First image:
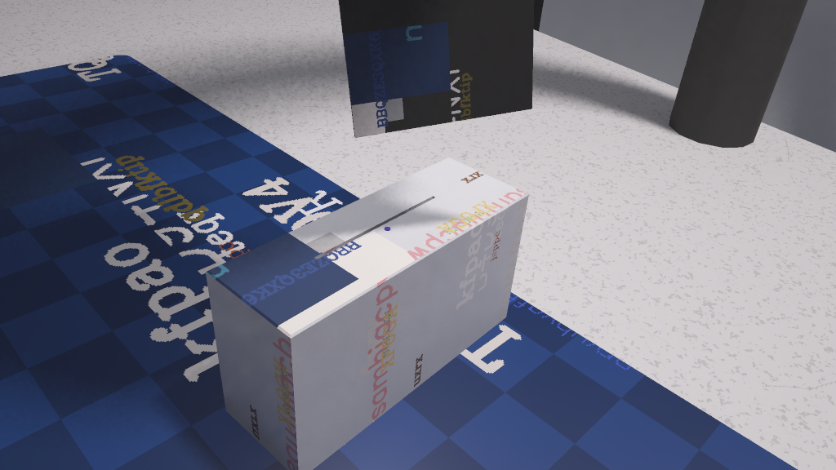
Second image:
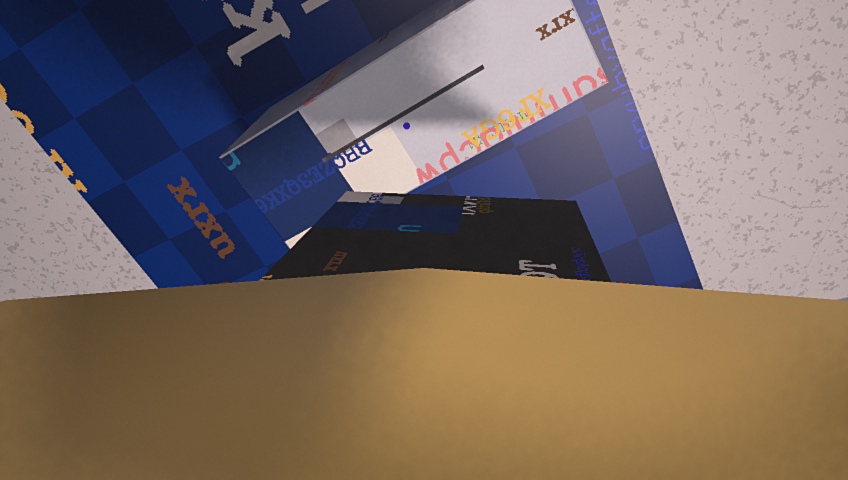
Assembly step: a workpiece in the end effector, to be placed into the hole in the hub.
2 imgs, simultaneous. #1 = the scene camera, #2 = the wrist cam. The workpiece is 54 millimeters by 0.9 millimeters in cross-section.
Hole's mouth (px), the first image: [379, 225]
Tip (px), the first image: [446, 122]
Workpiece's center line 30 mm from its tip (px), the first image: [441, 14]
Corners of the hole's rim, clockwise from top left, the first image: [316, 256], [431, 196], [433, 198], [319, 258]
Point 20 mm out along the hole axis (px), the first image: [382, 170]
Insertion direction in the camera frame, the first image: [-0.07, 0.83, 0.56]
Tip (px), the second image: [458, 197]
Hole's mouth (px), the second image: [400, 115]
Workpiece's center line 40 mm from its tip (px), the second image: [443, 257]
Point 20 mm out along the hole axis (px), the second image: [395, 136]
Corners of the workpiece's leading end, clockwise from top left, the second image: [352, 191], [569, 200], [569, 203], [352, 194]
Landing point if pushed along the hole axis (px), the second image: [455, 146]
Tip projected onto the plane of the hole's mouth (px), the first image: [435, 234]
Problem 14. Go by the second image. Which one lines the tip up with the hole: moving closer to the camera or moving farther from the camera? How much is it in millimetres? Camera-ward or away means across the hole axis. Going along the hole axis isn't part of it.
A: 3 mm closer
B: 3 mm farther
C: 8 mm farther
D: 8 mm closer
D
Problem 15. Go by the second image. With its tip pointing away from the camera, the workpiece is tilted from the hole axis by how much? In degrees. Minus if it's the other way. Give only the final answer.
7.2
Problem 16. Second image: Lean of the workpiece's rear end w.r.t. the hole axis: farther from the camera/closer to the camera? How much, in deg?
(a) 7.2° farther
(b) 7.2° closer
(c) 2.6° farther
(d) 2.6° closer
b
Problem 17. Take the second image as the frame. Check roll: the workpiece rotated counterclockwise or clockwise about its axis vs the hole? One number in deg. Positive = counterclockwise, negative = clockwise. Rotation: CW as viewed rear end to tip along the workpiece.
-30.8
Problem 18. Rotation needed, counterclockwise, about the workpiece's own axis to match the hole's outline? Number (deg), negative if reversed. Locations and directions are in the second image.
30.8
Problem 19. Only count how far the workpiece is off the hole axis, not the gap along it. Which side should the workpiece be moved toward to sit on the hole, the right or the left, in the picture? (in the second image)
left
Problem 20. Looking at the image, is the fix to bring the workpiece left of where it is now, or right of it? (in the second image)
The fix is to bring it left.
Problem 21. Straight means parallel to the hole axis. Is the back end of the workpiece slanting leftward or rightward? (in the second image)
It slants leftward.
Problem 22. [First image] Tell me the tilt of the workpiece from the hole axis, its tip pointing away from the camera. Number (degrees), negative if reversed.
-5.4
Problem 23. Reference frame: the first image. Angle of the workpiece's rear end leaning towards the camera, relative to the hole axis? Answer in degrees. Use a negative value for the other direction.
-5.4
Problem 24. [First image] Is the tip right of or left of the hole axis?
Right
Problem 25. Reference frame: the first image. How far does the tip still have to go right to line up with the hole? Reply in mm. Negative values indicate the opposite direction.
-18
